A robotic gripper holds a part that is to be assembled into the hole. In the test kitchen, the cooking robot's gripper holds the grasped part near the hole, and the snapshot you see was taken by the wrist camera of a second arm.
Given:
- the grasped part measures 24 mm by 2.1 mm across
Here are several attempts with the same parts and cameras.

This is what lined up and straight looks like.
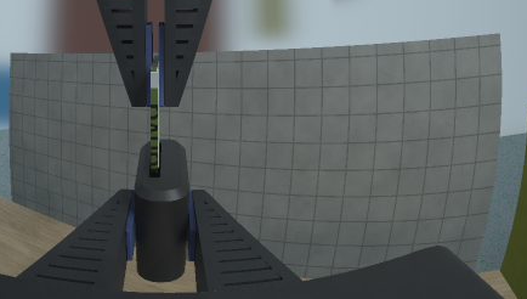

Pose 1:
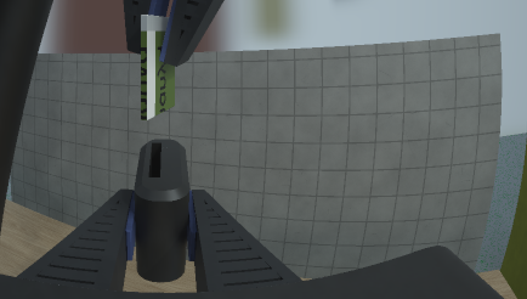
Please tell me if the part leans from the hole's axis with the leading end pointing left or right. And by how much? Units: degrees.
0°

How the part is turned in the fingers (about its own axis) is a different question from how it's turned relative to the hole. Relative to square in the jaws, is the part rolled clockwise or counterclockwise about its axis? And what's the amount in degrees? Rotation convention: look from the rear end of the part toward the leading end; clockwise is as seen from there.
clockwise, 2°

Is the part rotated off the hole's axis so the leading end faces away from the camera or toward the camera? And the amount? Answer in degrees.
toward, 7°

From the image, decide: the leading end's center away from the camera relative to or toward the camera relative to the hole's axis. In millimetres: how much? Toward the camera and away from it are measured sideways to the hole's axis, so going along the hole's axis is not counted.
away, 3.6 mm

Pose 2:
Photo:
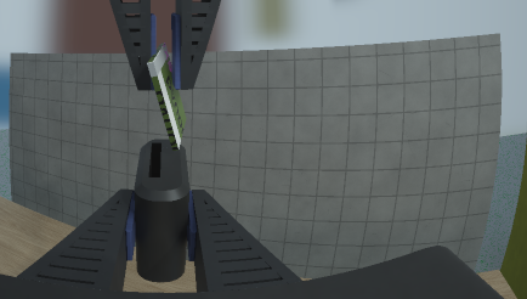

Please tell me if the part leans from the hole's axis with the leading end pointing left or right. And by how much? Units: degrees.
right, 15°

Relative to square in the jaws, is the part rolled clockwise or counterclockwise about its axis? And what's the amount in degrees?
clockwise, 14°

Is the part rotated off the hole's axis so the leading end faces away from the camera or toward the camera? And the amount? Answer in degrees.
away, 3°

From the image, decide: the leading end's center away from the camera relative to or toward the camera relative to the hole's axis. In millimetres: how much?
away, 12.0 mm
